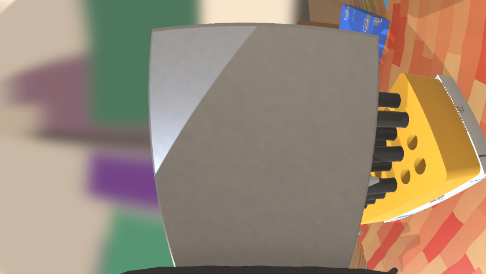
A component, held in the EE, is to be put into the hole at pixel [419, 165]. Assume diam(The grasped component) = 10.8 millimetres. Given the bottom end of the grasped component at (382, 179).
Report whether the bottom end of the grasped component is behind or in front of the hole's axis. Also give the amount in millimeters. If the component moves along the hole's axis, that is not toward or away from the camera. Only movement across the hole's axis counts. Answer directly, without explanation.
behind, 15 mm

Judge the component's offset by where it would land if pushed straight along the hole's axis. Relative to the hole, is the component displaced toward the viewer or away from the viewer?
Away from the viewer

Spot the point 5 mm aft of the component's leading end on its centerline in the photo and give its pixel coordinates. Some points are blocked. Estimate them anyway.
(376, 180)

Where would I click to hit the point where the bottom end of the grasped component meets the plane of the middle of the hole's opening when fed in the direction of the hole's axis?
(406, 177)

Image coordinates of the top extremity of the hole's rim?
(419, 156)

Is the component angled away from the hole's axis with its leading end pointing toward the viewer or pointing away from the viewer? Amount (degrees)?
0 deg

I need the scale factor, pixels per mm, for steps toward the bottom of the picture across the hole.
1.6

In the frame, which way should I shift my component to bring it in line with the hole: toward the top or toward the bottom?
top

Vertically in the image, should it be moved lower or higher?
Higher

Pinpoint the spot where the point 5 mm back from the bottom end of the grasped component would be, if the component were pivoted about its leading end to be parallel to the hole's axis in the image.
(376, 179)

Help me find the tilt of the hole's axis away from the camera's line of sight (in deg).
48 deg

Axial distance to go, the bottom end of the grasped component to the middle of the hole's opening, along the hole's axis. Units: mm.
19 mm

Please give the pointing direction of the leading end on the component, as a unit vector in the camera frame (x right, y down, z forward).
[1.00, 0.01, 0.06]
